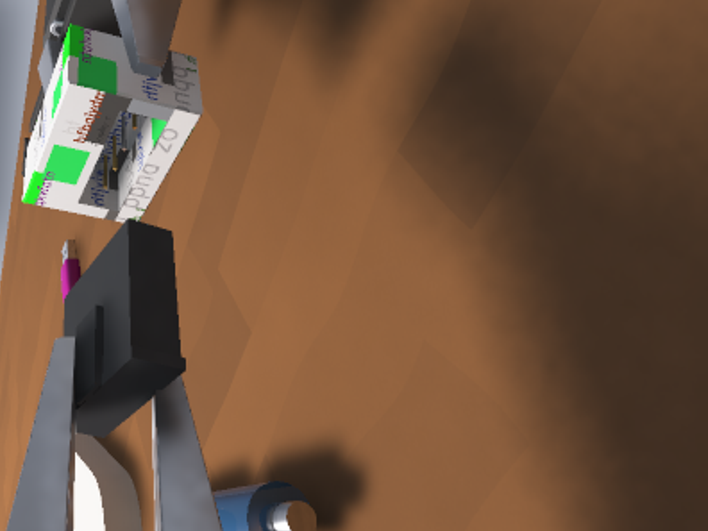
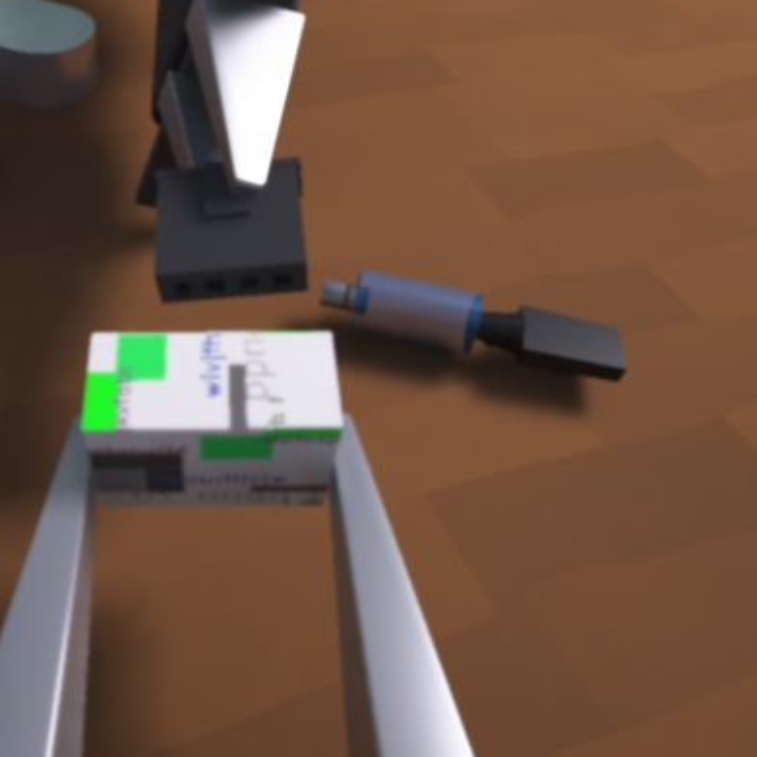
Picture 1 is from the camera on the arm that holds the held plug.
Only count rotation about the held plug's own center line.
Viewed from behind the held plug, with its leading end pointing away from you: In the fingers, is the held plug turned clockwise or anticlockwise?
clockwise
